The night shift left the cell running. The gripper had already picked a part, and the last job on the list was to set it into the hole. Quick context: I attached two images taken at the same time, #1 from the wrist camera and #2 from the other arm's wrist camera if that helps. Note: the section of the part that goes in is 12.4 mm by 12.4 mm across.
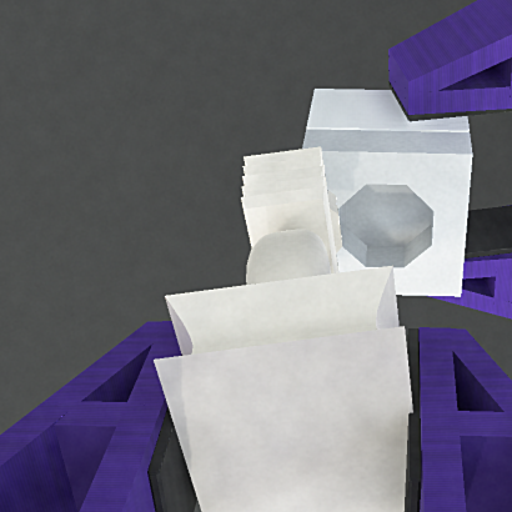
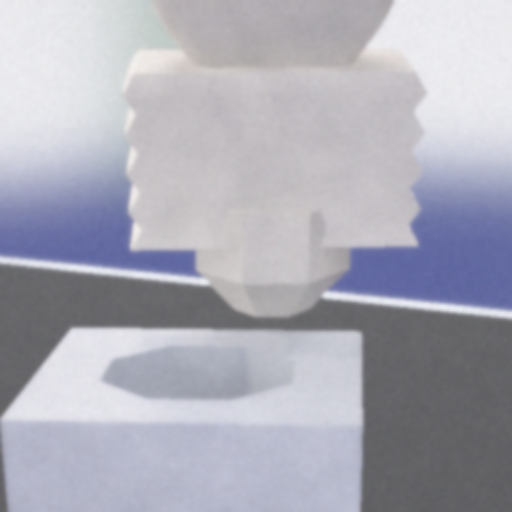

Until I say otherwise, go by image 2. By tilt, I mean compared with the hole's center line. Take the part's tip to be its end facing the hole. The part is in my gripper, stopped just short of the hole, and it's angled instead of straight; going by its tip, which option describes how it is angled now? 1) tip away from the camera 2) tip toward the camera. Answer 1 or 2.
1

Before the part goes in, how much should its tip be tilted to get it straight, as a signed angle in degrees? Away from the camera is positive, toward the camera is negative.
-6°

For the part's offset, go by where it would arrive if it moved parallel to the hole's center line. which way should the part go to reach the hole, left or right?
left

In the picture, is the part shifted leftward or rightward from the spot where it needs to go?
It's shifted rightward.

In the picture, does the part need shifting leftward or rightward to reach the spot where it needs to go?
It needs shifting leftward.

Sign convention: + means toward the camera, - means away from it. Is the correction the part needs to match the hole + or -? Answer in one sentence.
The correction is +.

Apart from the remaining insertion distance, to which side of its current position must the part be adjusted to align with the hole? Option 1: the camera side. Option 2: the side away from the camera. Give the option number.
1

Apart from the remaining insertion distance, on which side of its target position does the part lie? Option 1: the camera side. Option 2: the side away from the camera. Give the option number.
2
